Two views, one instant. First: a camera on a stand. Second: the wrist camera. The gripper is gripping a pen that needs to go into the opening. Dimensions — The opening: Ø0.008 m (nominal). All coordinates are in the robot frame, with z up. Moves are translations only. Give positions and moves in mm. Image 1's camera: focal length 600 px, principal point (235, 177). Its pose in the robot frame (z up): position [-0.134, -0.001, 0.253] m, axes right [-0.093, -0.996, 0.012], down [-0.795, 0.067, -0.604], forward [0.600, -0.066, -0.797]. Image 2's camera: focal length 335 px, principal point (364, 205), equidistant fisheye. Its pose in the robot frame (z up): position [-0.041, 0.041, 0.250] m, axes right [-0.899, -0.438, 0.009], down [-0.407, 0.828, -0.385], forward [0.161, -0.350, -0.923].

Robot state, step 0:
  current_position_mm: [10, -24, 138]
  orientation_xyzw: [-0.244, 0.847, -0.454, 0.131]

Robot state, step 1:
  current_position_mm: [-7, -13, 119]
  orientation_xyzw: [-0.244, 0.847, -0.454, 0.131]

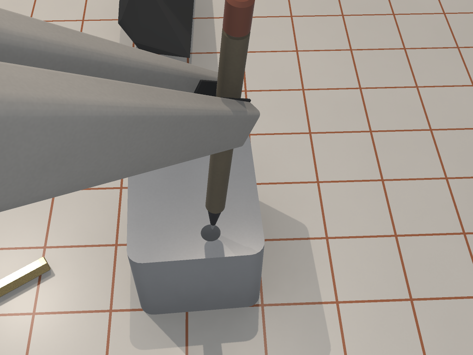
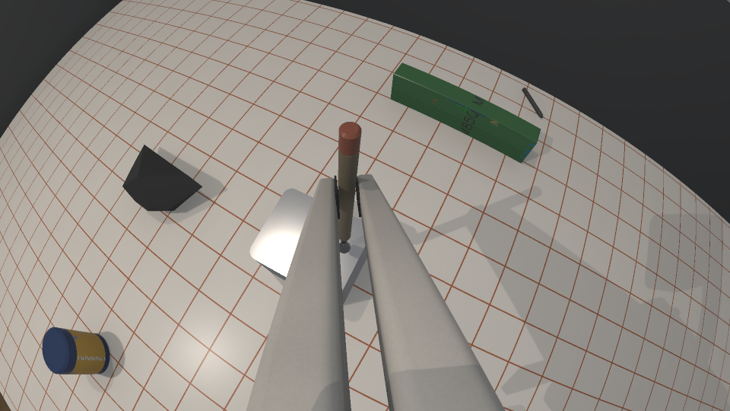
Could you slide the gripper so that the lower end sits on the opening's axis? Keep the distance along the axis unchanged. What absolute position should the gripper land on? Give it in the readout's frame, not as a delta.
[-8, -12, 119]
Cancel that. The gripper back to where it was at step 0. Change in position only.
[17, -11, 19]
